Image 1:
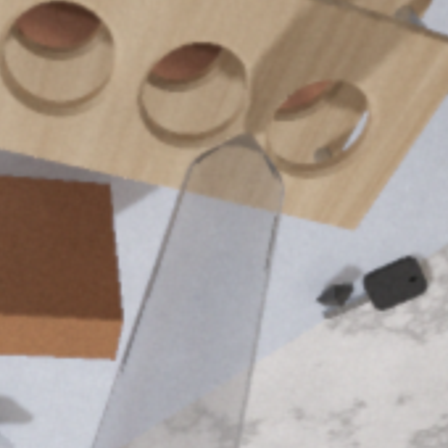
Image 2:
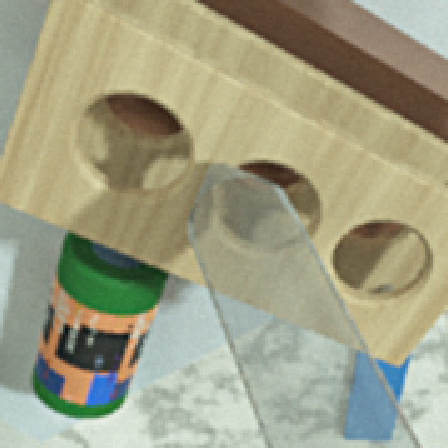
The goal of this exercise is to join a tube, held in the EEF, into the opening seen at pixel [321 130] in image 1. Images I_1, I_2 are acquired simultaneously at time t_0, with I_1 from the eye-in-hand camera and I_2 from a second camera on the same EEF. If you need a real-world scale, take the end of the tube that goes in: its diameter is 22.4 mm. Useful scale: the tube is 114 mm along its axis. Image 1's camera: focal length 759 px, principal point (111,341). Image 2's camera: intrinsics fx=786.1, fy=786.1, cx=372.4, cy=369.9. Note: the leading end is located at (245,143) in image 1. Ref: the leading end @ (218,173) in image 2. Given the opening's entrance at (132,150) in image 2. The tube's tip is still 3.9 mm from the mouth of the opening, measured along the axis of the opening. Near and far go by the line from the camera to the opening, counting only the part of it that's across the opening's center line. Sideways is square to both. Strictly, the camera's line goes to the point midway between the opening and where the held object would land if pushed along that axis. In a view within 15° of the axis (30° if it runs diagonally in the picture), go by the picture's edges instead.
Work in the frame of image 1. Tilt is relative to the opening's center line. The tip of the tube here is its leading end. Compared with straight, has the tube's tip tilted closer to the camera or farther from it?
Farther from the camera.

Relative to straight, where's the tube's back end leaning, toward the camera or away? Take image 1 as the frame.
It's leaning toward the camera.

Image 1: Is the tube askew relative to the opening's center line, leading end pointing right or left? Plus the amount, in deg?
right, 16°

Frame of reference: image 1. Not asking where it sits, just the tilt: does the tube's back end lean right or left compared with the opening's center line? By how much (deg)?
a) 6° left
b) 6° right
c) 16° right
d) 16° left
d
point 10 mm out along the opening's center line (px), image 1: (332,153)
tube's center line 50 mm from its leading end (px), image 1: (210,278)
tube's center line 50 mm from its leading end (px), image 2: (282,314)
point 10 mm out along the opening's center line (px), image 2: (125,171)
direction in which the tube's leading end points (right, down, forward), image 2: [-0.36, -0.68, 0.63]
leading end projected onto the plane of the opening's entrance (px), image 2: (219,164)
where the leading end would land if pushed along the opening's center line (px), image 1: (242,134)

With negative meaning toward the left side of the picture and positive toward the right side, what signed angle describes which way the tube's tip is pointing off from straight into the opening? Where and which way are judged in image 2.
-18°

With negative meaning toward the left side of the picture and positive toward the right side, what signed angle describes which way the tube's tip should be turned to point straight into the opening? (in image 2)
+18°
